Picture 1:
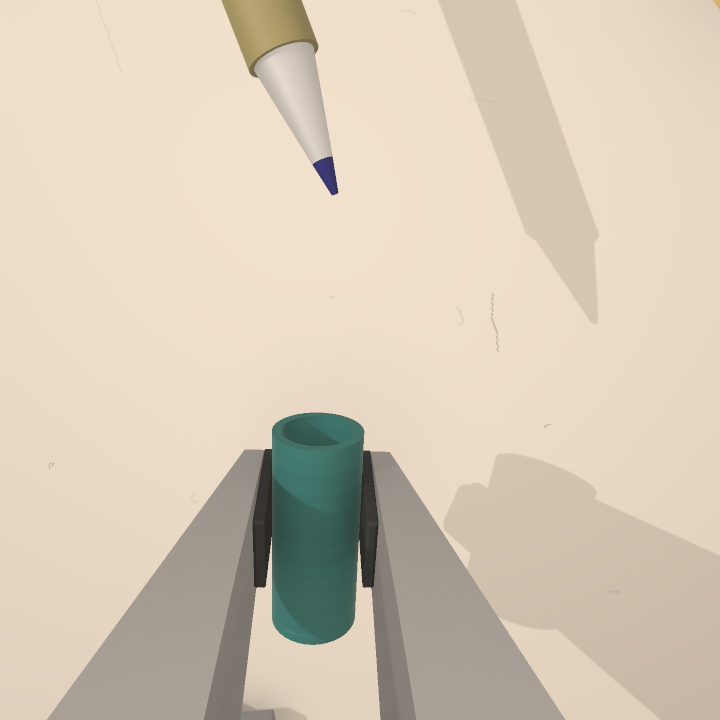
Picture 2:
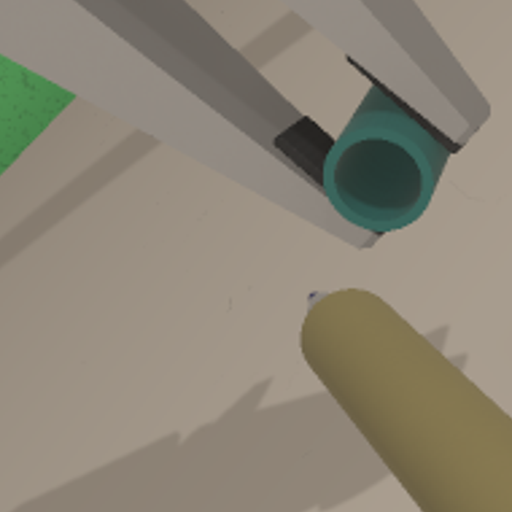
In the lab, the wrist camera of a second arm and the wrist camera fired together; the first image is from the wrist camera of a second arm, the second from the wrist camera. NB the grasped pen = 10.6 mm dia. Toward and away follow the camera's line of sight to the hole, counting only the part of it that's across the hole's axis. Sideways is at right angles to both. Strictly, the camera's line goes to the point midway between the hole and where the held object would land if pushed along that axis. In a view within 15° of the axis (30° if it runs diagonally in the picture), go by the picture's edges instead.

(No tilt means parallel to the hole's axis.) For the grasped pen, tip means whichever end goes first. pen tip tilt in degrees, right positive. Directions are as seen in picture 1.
23
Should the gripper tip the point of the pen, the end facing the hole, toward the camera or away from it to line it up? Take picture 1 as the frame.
Away from it
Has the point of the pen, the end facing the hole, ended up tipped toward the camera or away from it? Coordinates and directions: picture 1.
Toward the camera
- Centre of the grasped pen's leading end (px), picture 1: (335, 194)
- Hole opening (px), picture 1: (318, 430)
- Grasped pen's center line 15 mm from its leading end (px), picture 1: (297, 94)
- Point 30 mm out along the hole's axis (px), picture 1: (322, 248)
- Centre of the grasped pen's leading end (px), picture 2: (313, 296)
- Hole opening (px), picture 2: (378, 180)
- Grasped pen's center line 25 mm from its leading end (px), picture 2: (360, 347)
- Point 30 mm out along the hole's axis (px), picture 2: (334, 261)
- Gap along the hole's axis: 37.9 mm
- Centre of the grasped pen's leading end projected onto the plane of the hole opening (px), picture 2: (371, 188)
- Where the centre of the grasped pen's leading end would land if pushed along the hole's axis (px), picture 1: (327, 430)
